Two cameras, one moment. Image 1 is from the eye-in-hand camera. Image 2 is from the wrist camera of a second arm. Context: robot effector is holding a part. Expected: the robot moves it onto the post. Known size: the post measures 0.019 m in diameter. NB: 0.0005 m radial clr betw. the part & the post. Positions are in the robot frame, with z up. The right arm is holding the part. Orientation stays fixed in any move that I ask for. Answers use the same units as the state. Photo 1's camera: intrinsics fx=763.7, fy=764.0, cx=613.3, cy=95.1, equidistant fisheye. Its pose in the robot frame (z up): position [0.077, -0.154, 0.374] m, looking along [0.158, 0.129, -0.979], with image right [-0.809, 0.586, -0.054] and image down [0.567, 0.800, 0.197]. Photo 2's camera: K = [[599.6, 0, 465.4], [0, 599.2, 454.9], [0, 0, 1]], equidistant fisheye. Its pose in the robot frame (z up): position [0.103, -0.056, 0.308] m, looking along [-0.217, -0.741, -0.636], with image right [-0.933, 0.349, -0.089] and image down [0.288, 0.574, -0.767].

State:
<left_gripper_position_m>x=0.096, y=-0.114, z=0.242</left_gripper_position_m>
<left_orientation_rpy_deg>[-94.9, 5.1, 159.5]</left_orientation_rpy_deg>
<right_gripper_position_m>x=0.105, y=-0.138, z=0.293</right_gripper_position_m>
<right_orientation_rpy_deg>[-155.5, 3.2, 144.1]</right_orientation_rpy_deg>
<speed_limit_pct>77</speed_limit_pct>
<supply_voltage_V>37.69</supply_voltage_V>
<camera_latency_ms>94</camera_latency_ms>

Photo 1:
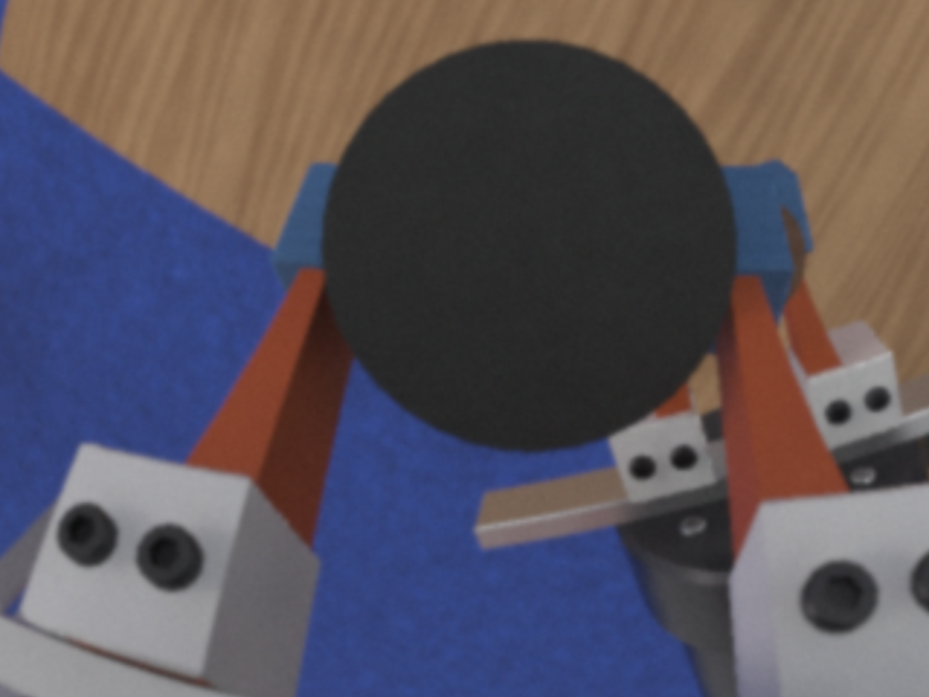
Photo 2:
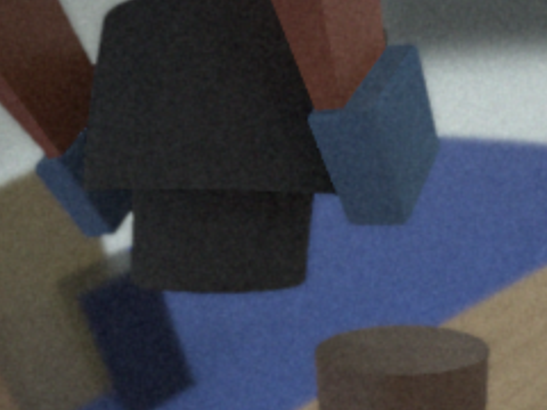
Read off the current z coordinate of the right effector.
0.293 m

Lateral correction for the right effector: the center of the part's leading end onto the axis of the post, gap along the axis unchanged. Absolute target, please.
x=0.085, y=-0.118, z=0.293

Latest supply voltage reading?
37.69 V
